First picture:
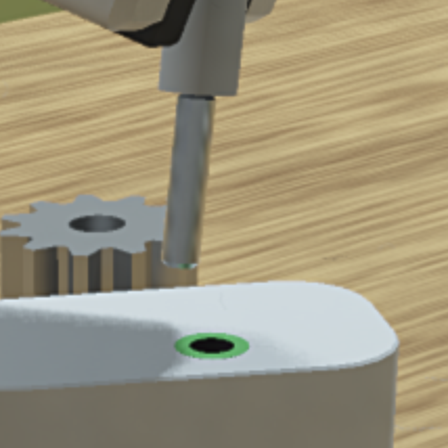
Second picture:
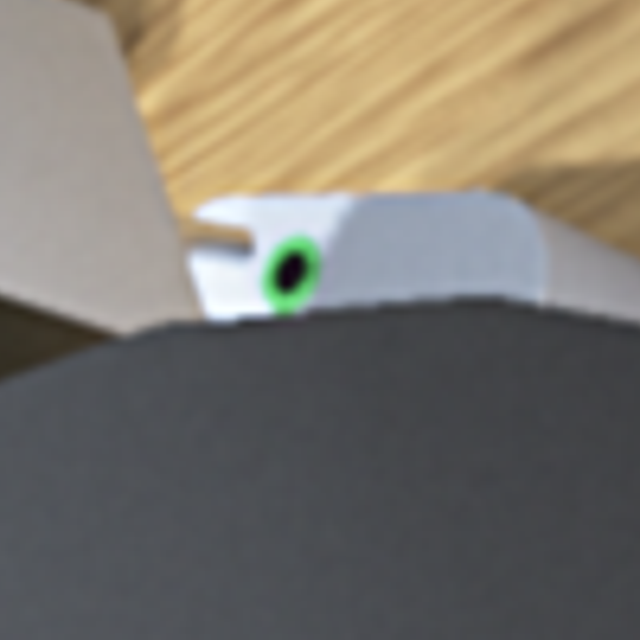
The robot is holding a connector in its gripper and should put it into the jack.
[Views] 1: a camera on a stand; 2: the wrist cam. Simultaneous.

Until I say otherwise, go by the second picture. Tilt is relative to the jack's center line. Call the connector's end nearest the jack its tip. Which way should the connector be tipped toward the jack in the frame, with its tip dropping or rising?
dropping
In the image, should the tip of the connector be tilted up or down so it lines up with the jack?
down
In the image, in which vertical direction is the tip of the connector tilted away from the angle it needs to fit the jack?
Up
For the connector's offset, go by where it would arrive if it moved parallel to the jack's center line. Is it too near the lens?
Yes
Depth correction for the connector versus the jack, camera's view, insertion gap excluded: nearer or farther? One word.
farther
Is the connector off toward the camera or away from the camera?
toward the camera
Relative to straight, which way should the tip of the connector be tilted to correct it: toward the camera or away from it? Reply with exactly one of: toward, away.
away
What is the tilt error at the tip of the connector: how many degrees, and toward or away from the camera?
4° toward the camera
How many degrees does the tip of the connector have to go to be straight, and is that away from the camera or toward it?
4°, away from the camera
